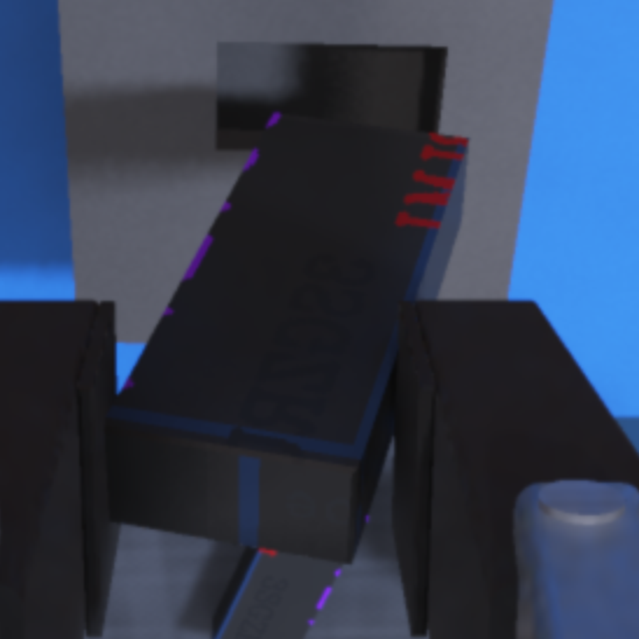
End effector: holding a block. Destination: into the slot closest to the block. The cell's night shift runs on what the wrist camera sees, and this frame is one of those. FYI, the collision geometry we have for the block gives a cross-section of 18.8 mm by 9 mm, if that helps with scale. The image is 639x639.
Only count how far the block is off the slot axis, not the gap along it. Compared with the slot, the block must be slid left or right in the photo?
Left
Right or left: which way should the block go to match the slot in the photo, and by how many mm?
Left, 3.4 mm
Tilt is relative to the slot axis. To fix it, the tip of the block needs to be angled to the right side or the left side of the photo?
It needs to be angled to the left side.
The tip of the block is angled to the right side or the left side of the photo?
It is angled to the right side.
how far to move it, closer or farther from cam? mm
closer, 1.3 mm
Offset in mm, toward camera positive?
-1.3 mm
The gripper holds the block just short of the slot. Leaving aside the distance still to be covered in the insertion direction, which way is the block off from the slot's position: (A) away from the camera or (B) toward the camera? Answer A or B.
A
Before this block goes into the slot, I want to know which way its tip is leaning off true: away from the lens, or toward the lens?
Away from the lens
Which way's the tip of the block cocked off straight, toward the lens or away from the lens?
Away
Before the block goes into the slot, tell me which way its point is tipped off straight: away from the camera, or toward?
Away
